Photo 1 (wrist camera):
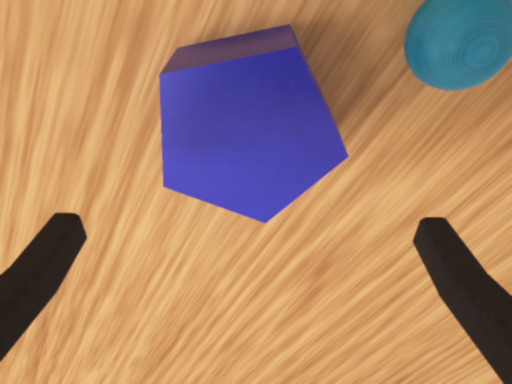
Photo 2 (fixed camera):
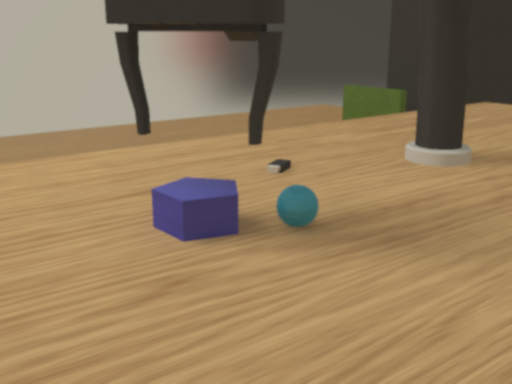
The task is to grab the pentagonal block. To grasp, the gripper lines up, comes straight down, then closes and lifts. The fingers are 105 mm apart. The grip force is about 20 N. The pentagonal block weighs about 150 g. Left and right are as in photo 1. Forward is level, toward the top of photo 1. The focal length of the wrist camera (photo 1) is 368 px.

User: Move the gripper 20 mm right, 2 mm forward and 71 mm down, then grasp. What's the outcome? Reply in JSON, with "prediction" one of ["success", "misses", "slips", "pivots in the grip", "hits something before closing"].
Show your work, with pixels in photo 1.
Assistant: Open fingertips: (184, 123) and (407, 126)
Their height above the table: 12 mm
Way in: a finger hits the pentagonal block at (161, 136).
Answer: {"prediction": "hits something before closing"}
